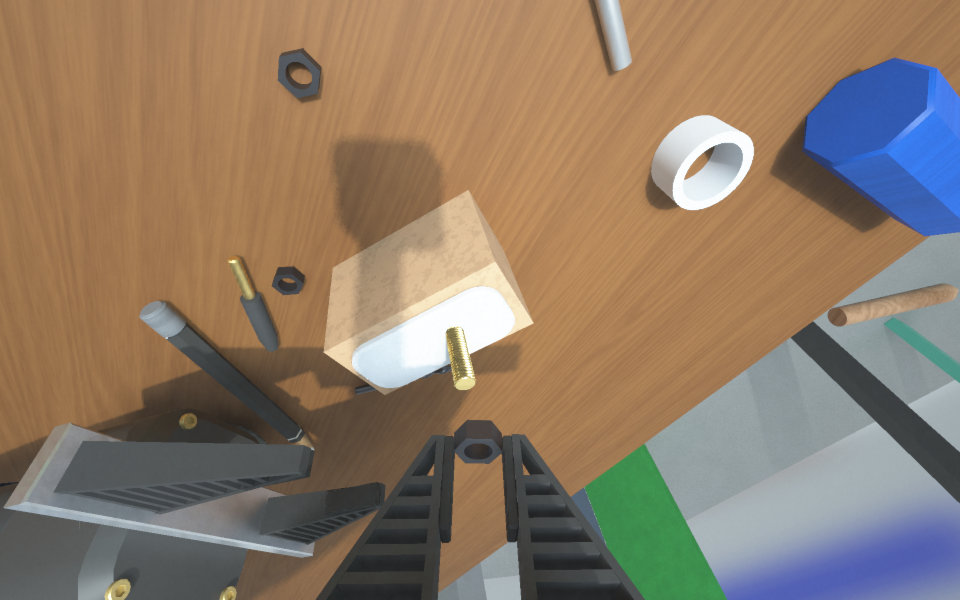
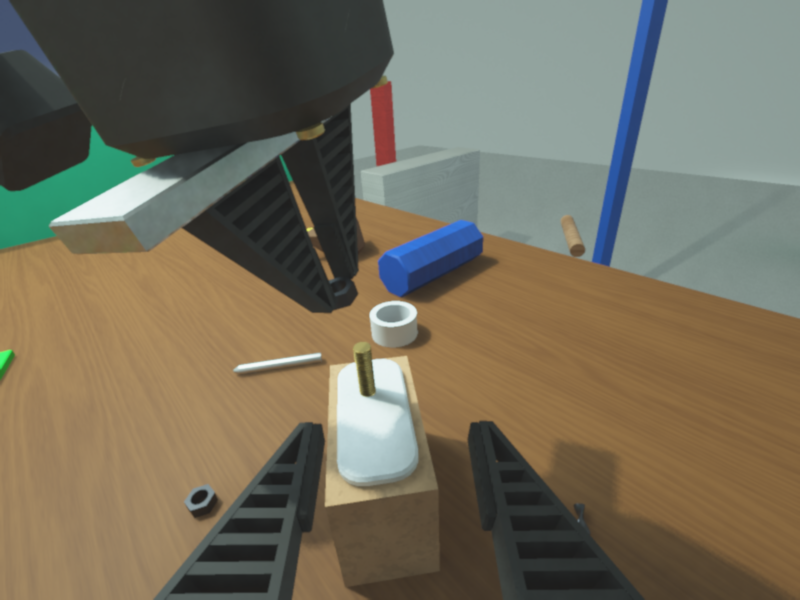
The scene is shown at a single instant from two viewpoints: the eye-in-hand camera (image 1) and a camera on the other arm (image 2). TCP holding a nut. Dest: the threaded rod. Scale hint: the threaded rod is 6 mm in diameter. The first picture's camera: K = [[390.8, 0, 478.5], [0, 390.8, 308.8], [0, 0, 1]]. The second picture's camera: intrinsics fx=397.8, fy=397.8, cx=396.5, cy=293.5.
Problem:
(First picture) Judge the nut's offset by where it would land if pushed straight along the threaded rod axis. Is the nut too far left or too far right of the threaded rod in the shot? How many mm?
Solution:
Right, 1 mm

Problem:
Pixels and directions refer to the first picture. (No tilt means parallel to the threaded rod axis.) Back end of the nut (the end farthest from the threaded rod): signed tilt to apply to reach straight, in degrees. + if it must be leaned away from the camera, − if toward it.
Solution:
8.0°

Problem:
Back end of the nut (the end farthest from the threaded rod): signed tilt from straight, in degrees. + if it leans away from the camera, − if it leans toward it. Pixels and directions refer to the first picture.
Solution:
-8.0°

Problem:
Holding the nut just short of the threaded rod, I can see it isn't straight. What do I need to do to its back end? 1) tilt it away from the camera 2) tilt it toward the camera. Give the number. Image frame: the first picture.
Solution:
1

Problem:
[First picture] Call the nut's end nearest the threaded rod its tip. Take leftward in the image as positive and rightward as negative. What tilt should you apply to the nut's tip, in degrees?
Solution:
10.0°

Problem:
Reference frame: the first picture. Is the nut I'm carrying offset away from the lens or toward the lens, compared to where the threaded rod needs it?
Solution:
It's offset toward the lens.

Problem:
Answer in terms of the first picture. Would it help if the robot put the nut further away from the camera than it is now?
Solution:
Yes
